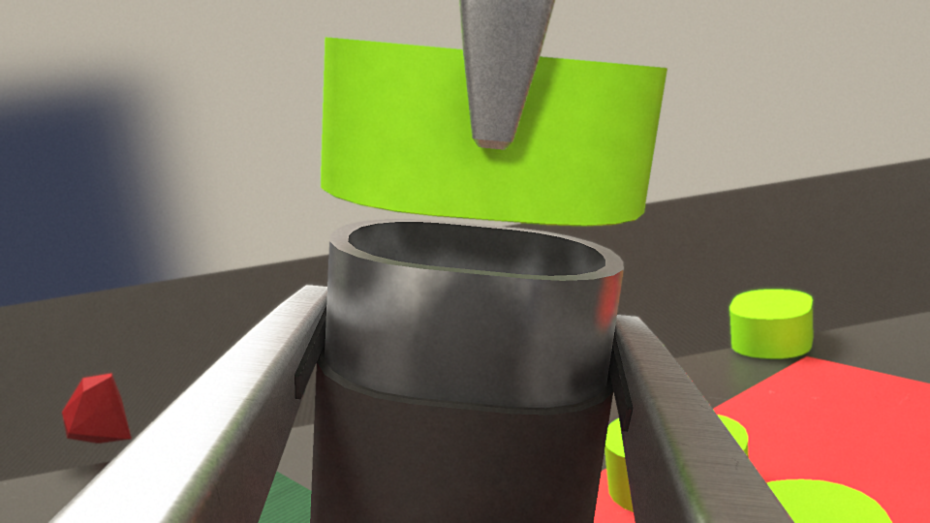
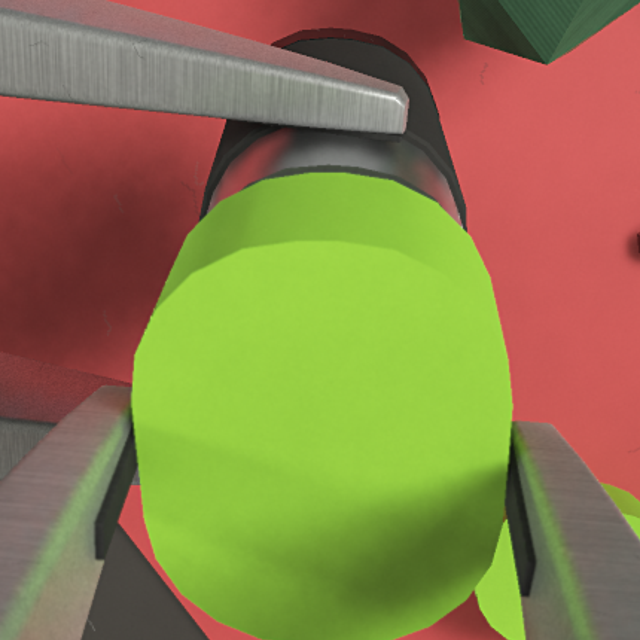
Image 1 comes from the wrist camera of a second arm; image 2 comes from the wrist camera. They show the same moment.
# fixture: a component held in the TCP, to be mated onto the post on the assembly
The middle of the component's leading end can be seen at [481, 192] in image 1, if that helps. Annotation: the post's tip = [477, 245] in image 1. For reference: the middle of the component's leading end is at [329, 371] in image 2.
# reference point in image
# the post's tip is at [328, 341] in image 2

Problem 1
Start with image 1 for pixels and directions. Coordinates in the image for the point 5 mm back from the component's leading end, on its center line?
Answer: [483, 166]
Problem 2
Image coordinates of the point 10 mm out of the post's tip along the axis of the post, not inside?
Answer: [481, 194]
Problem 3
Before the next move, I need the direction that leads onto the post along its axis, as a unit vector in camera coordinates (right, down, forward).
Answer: [-0.09, 0.96, 0.25]
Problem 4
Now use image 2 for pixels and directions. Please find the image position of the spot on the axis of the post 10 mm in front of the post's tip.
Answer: [328, 371]
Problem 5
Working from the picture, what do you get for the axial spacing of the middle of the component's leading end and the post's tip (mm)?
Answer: 10.2 mm
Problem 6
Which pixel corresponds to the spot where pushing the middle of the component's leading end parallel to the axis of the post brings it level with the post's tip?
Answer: [329, 341]
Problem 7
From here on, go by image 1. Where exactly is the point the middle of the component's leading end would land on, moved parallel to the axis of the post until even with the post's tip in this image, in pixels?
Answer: [476, 245]
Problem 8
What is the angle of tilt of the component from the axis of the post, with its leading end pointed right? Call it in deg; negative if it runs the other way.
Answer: 0
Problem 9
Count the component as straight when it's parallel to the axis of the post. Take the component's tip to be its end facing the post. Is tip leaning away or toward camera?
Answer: away
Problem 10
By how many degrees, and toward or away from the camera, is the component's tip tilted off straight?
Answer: 2 degrees, away from the camera.
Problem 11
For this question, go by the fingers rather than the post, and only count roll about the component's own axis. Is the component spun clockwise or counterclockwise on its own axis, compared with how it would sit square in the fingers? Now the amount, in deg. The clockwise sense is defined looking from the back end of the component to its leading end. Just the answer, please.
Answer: Counterclockwise, 5 deg
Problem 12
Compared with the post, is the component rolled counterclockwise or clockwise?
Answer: Counterclockwise
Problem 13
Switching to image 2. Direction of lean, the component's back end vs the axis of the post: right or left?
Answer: Left
